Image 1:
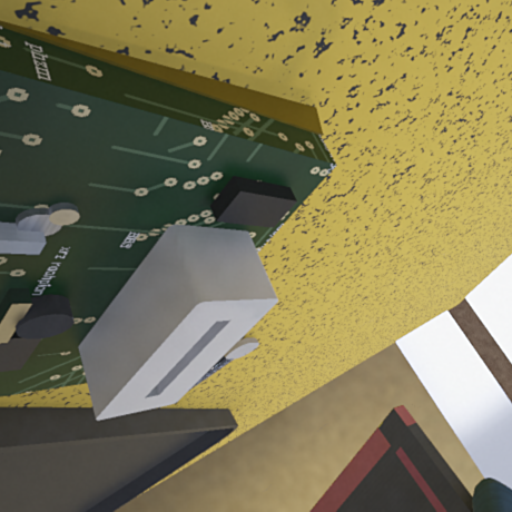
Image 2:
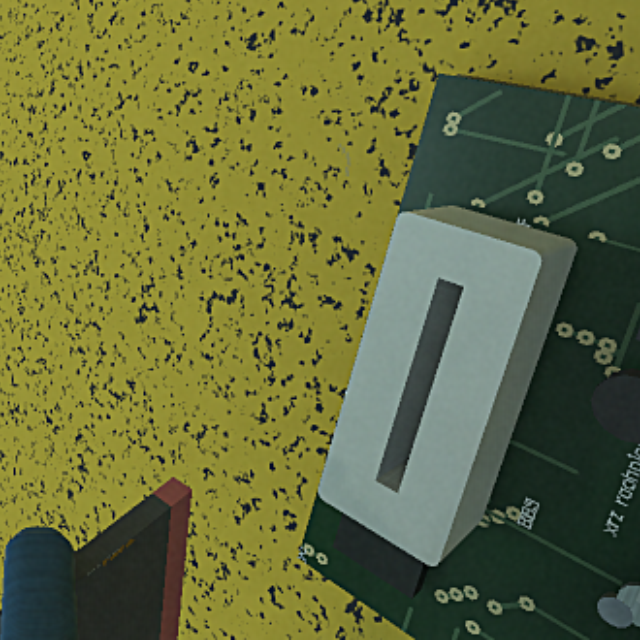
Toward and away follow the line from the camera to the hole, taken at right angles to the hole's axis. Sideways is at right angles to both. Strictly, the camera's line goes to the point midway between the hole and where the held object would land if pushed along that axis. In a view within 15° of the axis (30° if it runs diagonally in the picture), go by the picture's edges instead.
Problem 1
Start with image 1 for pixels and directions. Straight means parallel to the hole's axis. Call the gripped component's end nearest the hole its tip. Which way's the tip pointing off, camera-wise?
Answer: Away from the camera.

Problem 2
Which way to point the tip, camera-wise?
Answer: Toward the camera.

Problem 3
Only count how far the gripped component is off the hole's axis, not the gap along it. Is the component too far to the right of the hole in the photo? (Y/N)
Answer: Y

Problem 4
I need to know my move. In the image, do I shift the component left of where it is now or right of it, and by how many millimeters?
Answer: Left of it, 16.6 mm

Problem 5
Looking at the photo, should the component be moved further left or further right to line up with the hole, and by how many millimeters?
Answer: Further left, 16.6 mm

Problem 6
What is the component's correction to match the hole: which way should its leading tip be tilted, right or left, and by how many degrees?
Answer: Right, 8 degrees

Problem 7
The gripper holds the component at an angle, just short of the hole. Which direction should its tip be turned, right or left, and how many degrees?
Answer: Right, 8 degrees

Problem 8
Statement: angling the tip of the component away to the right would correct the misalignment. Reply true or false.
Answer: true

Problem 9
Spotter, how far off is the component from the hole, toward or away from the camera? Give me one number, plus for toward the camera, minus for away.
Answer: +9.2 mm
